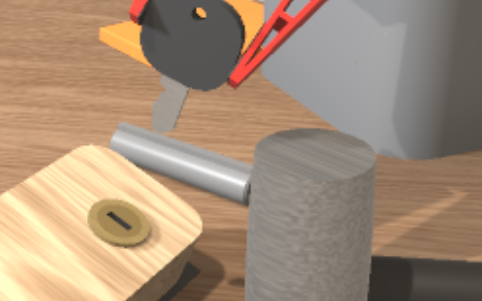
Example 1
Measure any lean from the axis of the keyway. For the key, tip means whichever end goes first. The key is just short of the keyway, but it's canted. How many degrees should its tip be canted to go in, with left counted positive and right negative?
+2°
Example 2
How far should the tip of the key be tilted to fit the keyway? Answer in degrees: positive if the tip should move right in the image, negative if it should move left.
-2°
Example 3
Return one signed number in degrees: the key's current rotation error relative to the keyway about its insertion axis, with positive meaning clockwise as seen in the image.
-10
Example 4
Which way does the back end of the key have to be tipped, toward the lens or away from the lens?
Away from the lens
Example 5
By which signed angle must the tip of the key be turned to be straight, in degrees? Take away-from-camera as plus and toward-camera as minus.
-2°
